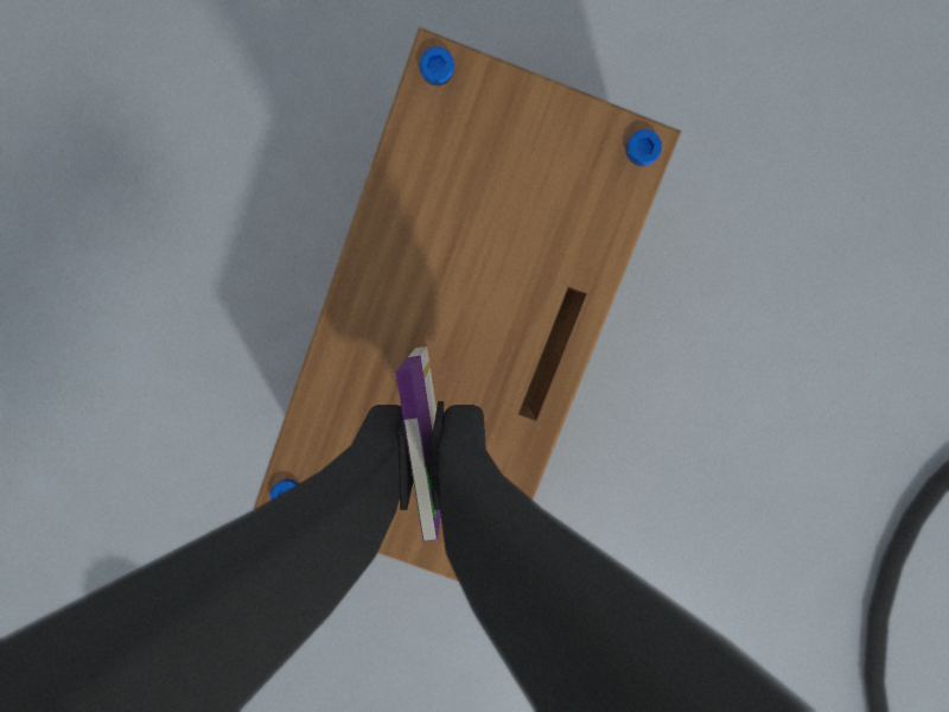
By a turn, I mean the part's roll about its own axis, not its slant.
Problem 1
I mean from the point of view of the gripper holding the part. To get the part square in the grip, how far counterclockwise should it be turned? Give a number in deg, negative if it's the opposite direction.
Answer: -8

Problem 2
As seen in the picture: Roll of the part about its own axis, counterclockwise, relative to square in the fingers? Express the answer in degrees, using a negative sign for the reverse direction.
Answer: 8
